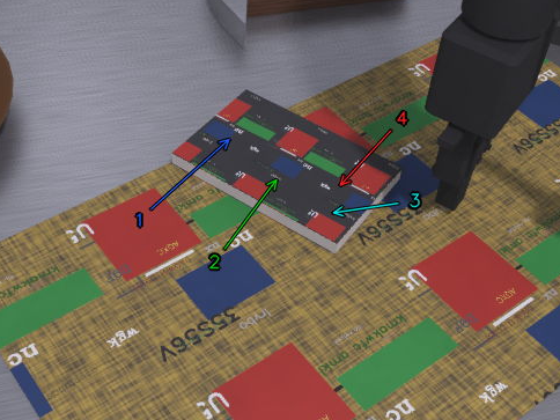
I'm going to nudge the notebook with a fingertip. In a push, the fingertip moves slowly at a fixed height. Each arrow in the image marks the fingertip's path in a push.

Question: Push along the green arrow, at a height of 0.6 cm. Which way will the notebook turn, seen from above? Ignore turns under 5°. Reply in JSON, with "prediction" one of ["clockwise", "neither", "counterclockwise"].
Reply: {"prediction": "neither"}
